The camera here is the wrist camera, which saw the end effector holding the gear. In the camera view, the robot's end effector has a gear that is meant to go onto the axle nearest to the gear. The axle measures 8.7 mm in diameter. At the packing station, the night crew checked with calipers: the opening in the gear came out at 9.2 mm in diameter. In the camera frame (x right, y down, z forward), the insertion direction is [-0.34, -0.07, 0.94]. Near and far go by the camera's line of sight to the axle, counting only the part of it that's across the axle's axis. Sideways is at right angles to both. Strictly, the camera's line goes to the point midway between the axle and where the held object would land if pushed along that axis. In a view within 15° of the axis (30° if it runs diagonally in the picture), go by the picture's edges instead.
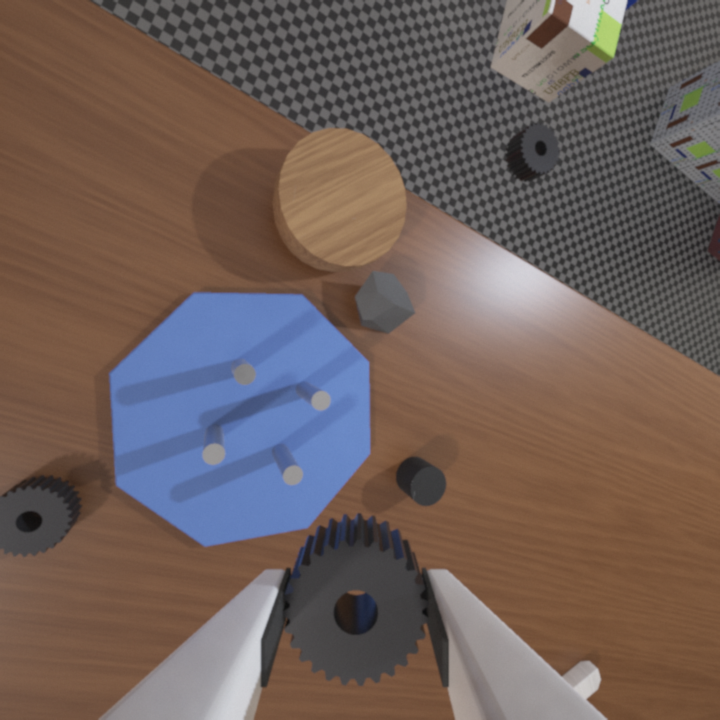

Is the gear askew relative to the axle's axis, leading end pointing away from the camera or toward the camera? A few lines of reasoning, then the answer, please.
Leading end at (356, 575)
10 mm back along its center line: (356, 601)
If it were straight, that would be at (371, 602)
The difference has a component of 8.6 px toward the camera
At about 4.01 px/mm, that's 8.6 / 4.01 = 2.1 mm
Its tail end leans asin(2.1 / 10) = 12° that way, so its leading end points away from the camera
Answer: away
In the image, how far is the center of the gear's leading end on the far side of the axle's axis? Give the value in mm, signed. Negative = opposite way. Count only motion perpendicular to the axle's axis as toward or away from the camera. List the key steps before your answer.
Leading end at (356, 575), axle at (293, 475)
Gap along the axis ≈ 82.1 mm
Pushed straight on, it lands at (293, 466)
Its miss has a component of 7.0 px toward the camera
Scale that way ≈ 2.17 px/mm
Offset = 7.0 / 2.17 = 3.2 mm
Answer: -3.2
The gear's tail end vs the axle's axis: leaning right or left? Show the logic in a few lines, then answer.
Leading end at (356, 575)
10 mm back along its center line: (356, 601)
If it were straight, that would be at (371, 602)
The difference has a component of 13.2 px left
At about 4.89 px/mm, that's 13.2 / 4.89 = 2.7 mm
Its tail end leans asin(2.7 / 10) = 16° that way, so its leading end points right
Answer: left
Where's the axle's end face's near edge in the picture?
(288, 467)
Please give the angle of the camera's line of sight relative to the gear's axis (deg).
28°
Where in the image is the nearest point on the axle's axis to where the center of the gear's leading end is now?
(355, 591)
